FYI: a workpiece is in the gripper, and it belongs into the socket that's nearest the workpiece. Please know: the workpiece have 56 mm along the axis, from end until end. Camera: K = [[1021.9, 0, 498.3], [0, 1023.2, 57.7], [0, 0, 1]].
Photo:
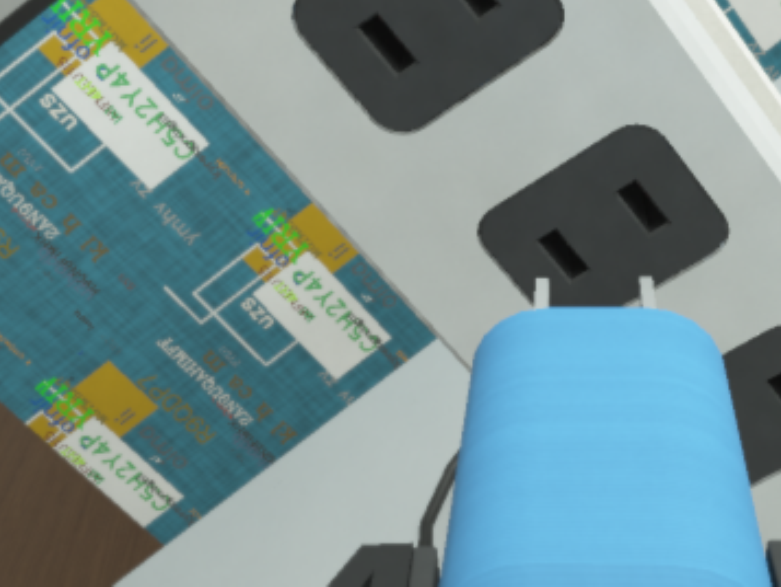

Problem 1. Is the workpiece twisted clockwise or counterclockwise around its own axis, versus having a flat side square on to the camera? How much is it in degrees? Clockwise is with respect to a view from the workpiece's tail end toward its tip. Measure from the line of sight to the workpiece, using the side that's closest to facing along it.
0 degrees

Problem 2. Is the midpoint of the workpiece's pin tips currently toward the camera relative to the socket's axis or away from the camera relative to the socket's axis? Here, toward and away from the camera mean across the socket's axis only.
Away

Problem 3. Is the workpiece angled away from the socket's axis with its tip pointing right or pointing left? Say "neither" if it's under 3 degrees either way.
neither

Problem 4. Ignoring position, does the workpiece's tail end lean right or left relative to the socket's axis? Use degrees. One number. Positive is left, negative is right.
2

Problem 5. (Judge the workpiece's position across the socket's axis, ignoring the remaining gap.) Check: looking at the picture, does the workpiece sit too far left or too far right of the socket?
Too far left

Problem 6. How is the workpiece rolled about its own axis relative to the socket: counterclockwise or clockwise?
Clockwise

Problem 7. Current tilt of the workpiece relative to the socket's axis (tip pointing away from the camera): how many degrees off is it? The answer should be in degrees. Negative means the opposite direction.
3
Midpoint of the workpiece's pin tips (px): [594, 297]
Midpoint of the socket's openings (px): [602, 233]
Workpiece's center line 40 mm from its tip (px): [602, 555]
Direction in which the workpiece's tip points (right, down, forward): [0.07, -0.35, 0.94]
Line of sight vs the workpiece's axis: 33 degrees
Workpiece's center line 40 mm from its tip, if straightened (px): [621, 569]
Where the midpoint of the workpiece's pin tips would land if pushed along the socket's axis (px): [589, 252]
